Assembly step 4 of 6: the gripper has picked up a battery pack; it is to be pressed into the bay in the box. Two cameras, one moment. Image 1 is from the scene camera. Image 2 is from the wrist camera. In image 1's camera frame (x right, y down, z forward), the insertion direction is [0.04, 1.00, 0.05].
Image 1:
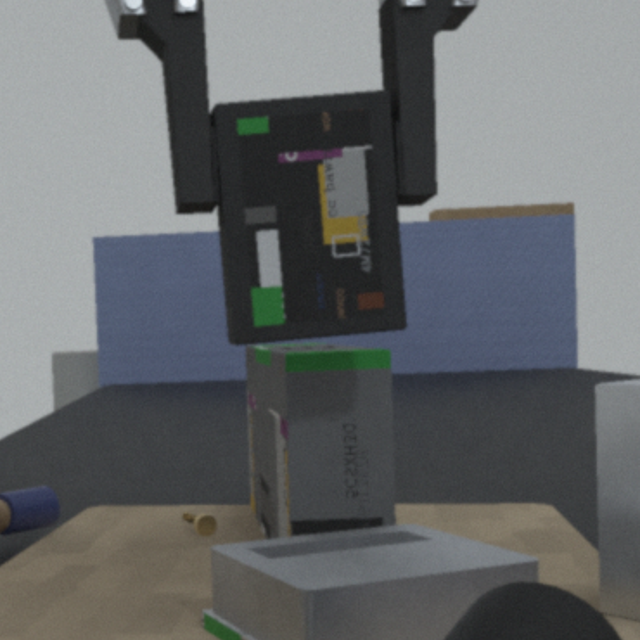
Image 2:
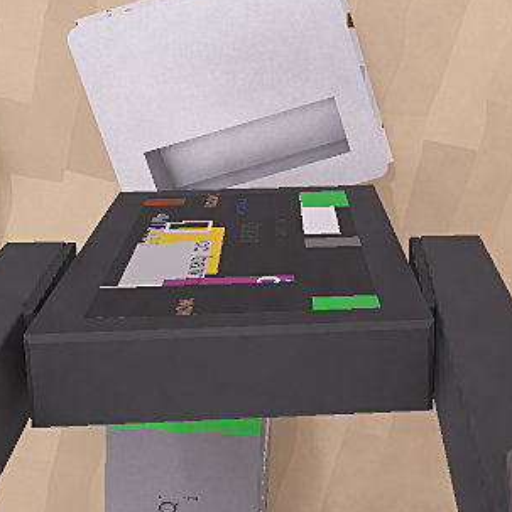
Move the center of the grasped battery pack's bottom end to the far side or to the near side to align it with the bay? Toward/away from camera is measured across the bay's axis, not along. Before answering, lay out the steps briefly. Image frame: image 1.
Image 1: leading end at (316, 337), bay at (340, 544)
Image 2: leading end at (248, 217), bay at (247, 152)
Let g be the gap along the axis, d the offset away from image 1's camera, and s the offset to the right in image 1
s ≈ -4.9 mm
In image 1 it looks 58.9 mm out along the axis: 0.98 g + 0.2 d = 58.9
In image 2 it looks 12.0 mm out along the axis: 0.24 g + 0.96 d + 0.13 s = 12.0
Solving: g = 60.5 mm, d = -2.0 mm
So: far side

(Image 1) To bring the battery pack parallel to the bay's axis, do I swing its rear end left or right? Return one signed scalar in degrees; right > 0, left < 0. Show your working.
Leading end at (316, 337)
50 mm back along its center line: (302, 162)
If it were straight, that would be at (310, 162)
The difference has a component of 8.3 px left
At about 3.55 px/mm, that's 8.3 / 3.55 = 2.3 mm
Its rear end leans asin(2.3 / 50) = 3° that way, so its leading end points right
So: 3

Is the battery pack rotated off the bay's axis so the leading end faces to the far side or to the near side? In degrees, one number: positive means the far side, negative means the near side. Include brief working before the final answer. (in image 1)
If it were straight, the battery pack would be seen about 89° from end-on
It's seen about 88° from end-on
Its rear end leans 89 - 88 = 1° to the near side, so its leading end points to the far side
So: 1

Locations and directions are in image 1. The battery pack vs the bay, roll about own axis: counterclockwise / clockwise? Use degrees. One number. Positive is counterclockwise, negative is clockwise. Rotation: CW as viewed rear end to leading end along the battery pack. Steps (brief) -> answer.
Across its leading end, its midline runs from (234, 345) to (398, 329)
Matched to the bay, that would run from (240, 345) to (388, 329)
So it's rolled about 16° clockwise
So: -16

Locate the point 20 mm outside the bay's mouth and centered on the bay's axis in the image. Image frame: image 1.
(338, 476)

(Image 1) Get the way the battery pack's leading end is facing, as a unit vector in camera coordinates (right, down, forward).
[0.09, 0.99, 0.06]

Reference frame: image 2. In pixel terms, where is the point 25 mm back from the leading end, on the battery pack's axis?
(244, 259)

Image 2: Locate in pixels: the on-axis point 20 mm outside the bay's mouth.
(240, 170)

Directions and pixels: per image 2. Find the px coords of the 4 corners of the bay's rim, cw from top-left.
(143, 152), (334, 96), (350, 151), (162, 206)

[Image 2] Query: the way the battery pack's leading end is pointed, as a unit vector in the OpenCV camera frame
[-0.06, -0.20, 0.98]

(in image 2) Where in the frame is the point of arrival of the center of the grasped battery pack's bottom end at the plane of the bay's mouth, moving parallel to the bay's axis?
(266, 148)

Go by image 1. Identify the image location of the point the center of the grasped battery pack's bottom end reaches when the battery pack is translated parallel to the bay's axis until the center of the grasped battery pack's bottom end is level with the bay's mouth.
(323, 545)

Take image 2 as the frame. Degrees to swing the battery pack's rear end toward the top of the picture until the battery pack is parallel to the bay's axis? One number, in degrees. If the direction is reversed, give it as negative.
-1

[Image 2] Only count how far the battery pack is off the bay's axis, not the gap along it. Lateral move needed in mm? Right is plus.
-5.2 mm
